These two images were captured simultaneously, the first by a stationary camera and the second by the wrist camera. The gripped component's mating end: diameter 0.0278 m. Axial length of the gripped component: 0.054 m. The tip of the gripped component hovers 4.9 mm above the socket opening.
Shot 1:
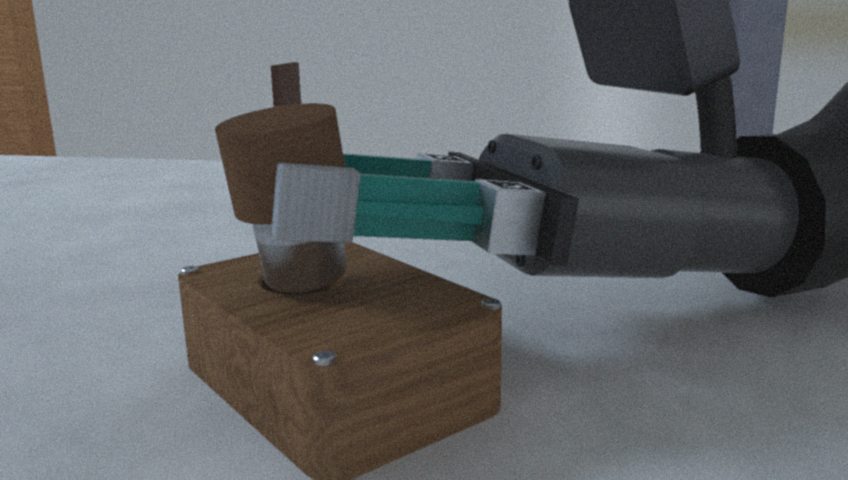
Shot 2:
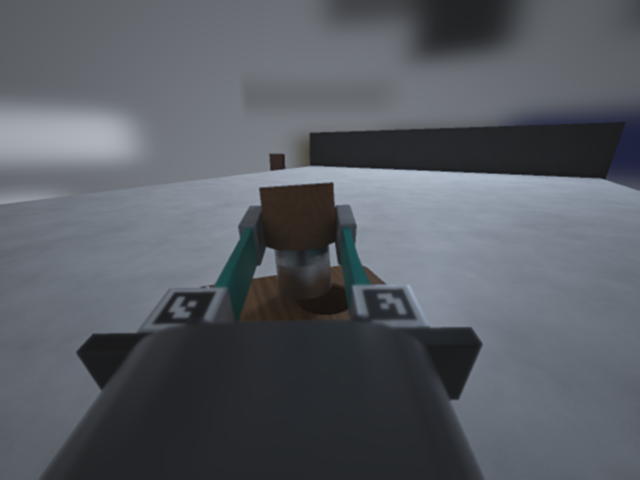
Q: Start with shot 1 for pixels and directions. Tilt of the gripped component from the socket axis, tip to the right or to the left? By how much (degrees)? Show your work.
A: Tip at [306, 274]
50 mm back along its center line: [278, 129]
If it were straight, that would be at [297, 125]
The difference has a component of 19.0 px to the left
At about 3.24 px/mm, that's 19.0 / 3.24 = 5.9 mm
Its rear end leans asin(5.9 / 50) = 7° that way, so its tip points to the right
So: 7° right
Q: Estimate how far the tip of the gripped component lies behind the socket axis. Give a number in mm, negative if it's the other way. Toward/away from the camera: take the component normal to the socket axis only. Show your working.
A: Shot 1: tip at [306, 274], socket at [303, 278]
Shot 2: tip at [305, 288], socket at [325, 297]
Let g be the gap along the axis, d the offset away from shot 1's camera, and s the offset to the right in shot 1
s ≈ 1.3 mm
In shot 1 it looks 1.2 mm out along the axis: 0.95 g + 0.33 d = 1.2
In shot 2 it looks -10.5 mm across the axis (right is positive): 0.99 d - 0.15 s = -10.5
Solving: g = 4.9 mm, d = -10.4 mm
So: -10.4
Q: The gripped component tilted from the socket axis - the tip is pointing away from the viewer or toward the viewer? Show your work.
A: If it were straight, the gripped component would be seen about 71° from end-on
It's seen about 66° from end-on
Its rear end leans 71 - 66 = 5° toward the viewer, so its tip points away from the viewer
So: Away
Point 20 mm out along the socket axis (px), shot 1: [299, 223]
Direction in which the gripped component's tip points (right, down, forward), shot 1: [0.12, 0.92, 0.38]
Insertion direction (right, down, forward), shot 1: [0.02, 0.96, 0.29]
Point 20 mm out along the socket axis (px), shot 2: [325, 262]
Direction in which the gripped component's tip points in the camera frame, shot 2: [0.07, 0.97, 0.21]
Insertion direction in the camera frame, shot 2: [0.01, 0.94, 0.34]
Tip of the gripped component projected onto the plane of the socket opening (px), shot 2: [305, 296]
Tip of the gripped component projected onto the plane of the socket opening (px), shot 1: [307, 288]
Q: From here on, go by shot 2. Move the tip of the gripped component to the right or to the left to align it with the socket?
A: Right
